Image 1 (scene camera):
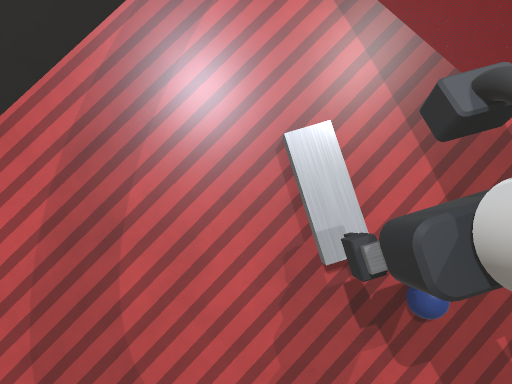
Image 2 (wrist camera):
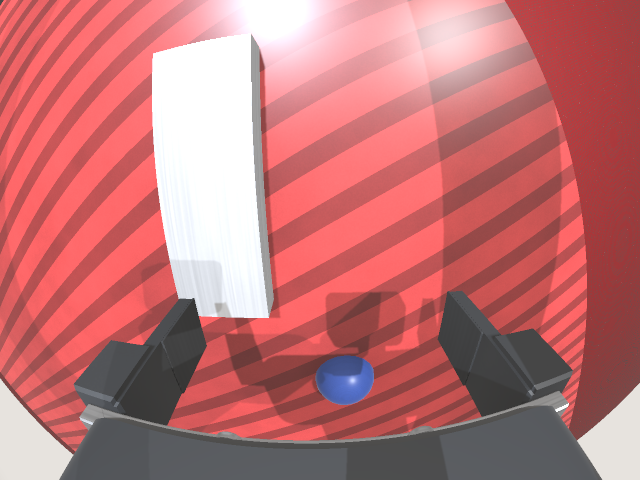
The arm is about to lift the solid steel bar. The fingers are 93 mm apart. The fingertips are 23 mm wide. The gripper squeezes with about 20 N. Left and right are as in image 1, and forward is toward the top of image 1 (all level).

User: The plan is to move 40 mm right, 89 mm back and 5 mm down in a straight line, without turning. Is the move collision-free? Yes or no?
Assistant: Yes
